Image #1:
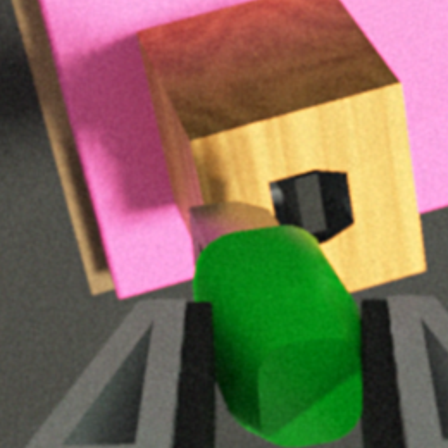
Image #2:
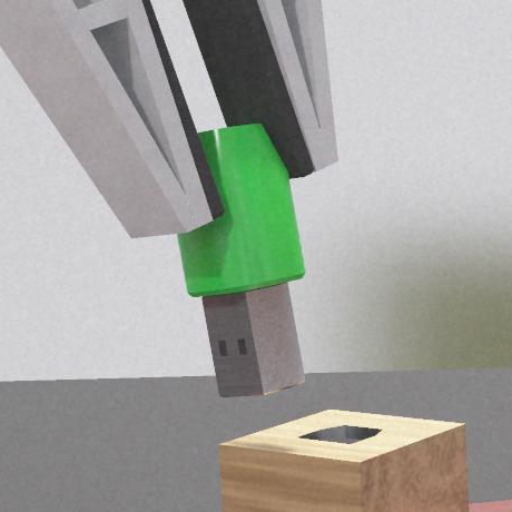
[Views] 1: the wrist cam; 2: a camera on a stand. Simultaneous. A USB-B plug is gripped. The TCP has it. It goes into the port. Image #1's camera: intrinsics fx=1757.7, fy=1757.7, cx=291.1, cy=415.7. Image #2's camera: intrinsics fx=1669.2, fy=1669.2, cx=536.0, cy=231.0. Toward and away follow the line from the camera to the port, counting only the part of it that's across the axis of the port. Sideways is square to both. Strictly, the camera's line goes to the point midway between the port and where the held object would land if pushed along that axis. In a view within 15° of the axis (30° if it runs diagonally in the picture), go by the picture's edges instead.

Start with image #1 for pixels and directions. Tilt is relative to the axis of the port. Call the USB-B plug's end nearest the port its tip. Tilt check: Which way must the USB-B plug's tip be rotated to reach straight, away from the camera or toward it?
The tip must be rotated 8.3° toward the camera.
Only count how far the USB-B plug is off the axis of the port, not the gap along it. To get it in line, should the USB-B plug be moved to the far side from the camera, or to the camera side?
To the far side from the camera, 6 mm.
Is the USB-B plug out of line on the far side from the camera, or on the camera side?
On the camera side, 6 mm.
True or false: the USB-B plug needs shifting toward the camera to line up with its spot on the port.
False
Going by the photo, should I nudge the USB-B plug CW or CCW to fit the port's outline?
Nudge it 8.1° CCW.
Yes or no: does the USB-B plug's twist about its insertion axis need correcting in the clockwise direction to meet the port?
No
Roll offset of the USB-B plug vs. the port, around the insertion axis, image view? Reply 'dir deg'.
cw 8.1
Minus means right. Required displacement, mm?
-8 mm
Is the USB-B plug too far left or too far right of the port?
left
